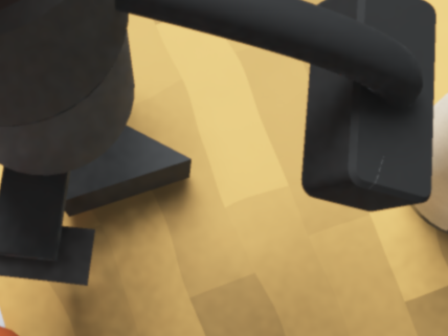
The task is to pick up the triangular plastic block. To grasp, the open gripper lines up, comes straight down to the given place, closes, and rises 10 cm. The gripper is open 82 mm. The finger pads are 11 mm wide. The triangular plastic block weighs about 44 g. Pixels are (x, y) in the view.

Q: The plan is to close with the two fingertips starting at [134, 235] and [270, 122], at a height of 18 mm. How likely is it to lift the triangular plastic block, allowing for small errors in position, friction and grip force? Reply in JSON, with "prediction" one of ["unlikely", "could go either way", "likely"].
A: {"prediction": "unlikely"}
